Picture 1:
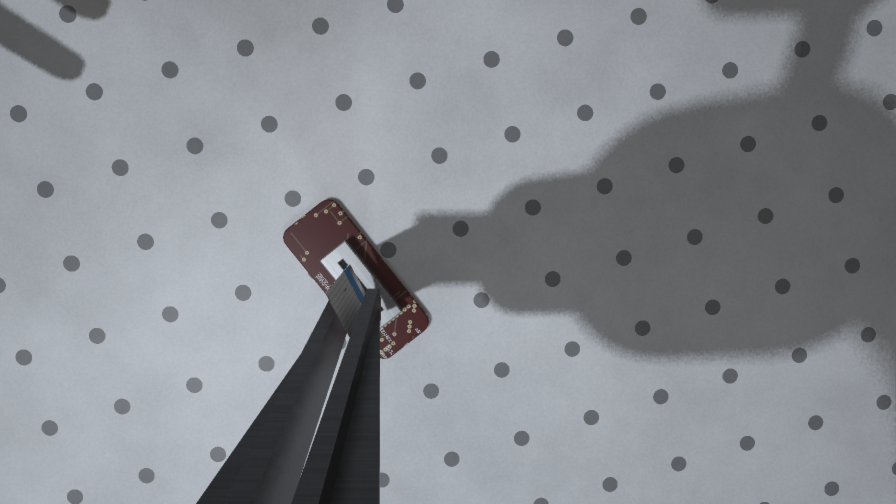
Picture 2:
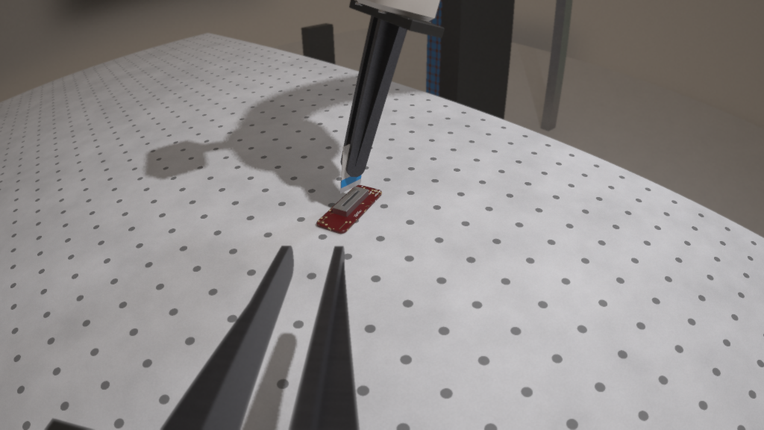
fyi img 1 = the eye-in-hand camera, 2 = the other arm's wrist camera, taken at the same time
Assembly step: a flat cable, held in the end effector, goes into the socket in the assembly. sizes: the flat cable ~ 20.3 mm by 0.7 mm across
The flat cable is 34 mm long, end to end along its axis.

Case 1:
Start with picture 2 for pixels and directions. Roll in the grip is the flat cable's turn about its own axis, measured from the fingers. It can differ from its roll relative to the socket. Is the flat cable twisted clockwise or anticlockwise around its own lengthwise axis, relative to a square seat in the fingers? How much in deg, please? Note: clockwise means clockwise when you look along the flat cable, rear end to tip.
anticlockwise, 26 degrees
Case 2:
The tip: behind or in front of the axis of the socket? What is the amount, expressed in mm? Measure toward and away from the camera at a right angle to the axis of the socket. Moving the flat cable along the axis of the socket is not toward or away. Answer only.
behind, 1.9 mm
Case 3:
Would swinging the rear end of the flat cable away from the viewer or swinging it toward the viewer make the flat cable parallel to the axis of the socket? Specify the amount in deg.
0 degrees
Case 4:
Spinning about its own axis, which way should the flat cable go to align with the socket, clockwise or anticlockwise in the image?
It should go anticlockwise.
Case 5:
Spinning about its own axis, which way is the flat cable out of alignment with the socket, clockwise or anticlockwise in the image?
It's out clockwise.
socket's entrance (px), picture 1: [360, 286]
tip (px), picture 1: [363, 292]
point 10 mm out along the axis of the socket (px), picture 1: [357, 290]
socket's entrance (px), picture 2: [350, 197]
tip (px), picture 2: [350, 188]
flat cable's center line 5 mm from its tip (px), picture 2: [351, 181]
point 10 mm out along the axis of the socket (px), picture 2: [350, 185]
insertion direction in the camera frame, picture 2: [0.02, 0.82, 0.57]
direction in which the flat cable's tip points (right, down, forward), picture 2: [-0.10, 0.83, 0.55]
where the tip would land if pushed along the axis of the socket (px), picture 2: [351, 196]
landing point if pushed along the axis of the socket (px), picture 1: [366, 288]
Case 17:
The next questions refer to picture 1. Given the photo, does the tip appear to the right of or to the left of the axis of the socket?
right
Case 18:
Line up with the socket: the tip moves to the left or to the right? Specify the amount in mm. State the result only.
left, 1.8 mm
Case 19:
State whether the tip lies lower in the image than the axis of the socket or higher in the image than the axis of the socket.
lower
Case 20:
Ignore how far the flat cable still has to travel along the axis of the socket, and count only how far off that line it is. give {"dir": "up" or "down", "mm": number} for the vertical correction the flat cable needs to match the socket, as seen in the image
{"dir": "up", "mm": 0.9}
